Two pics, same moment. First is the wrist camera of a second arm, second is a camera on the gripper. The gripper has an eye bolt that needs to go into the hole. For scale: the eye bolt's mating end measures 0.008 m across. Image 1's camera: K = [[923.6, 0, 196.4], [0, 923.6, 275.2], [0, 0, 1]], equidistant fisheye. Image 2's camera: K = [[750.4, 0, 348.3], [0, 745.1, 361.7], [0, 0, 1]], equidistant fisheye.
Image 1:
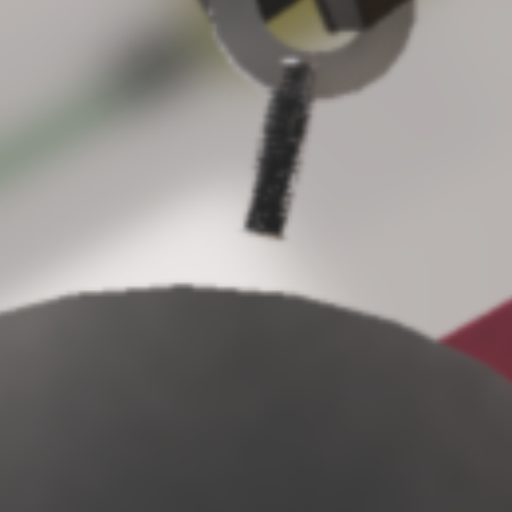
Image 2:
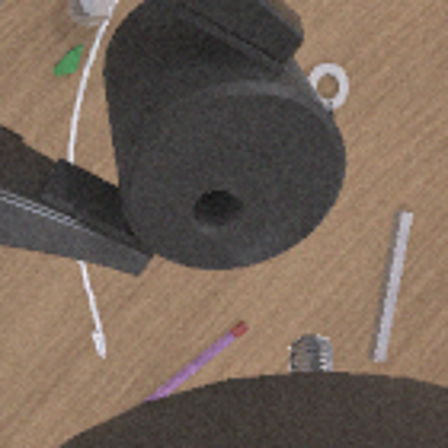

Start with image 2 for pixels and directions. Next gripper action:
Tilt the eye bolt's rear end 17° right, pivoting on its tip. Shift the eye bolt 8 mm left and 18 mm towards the camera. Then slide it straight in.
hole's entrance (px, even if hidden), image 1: x=232, y=397
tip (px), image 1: x=261, y=236
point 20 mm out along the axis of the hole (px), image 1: x=231, y=248
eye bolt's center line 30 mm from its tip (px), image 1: x=301, y=49
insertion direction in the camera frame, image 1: [0.00, 0.99, -0.13]
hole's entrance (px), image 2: x=216, y=211
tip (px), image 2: x=311, y=347
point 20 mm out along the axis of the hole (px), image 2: x=239, y=280
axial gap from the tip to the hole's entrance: 25 mm
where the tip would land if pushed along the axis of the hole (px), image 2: x=277, y=260
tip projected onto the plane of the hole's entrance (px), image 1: x=262, y=397
